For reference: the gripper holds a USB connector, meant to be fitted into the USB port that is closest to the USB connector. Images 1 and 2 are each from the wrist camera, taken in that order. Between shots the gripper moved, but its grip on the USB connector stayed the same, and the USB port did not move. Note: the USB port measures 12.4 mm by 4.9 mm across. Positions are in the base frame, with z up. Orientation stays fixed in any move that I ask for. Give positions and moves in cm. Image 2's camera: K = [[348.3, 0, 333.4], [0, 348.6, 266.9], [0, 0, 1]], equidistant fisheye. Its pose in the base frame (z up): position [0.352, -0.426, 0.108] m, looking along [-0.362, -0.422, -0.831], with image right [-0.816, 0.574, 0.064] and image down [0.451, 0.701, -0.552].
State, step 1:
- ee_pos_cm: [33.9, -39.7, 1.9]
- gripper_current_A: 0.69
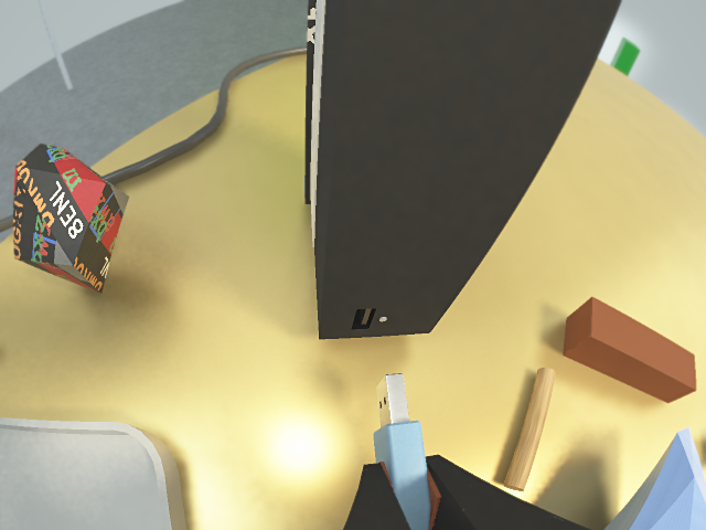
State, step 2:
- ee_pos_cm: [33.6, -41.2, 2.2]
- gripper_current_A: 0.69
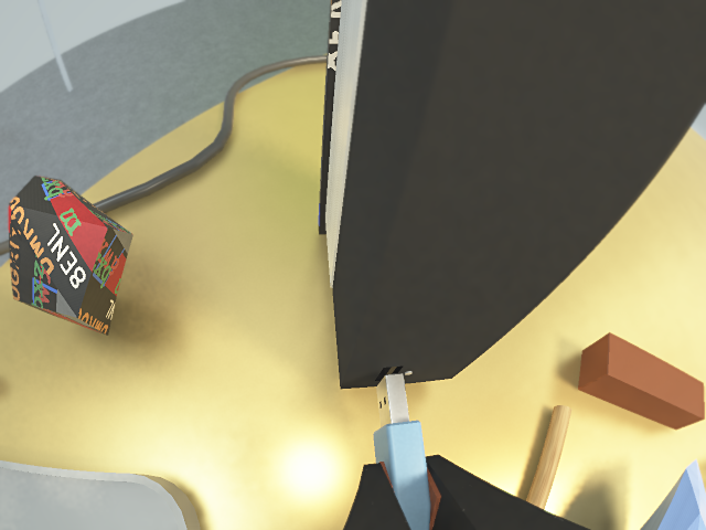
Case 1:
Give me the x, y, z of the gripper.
[33.6, -41.2, 2.2]

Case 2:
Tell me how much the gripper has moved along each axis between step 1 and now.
[-0.3, -1.5, 0.3]

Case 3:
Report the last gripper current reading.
0.69 A
